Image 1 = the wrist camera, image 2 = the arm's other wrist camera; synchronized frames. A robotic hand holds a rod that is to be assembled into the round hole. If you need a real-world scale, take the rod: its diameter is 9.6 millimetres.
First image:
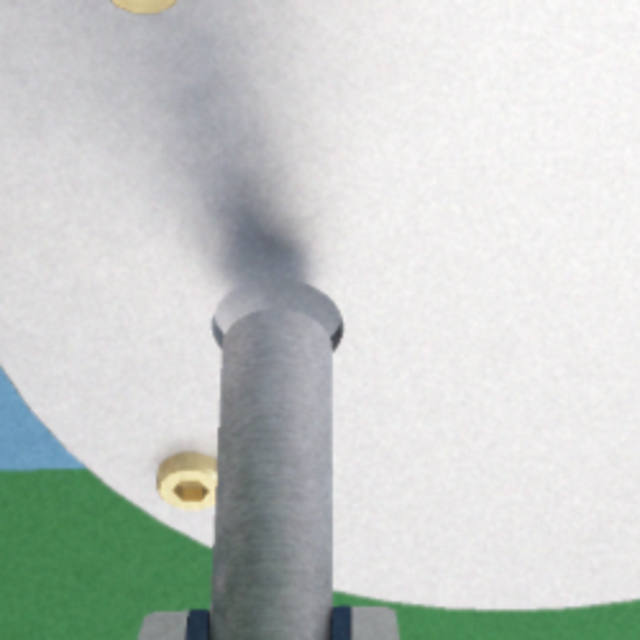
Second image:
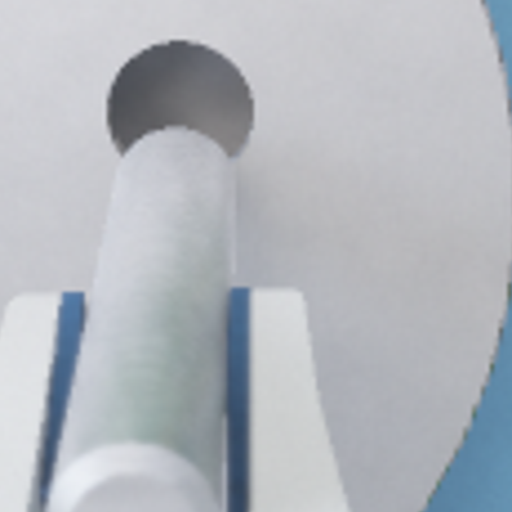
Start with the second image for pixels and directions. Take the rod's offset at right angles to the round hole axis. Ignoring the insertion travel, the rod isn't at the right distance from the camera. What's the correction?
Bring it closer to the camera.
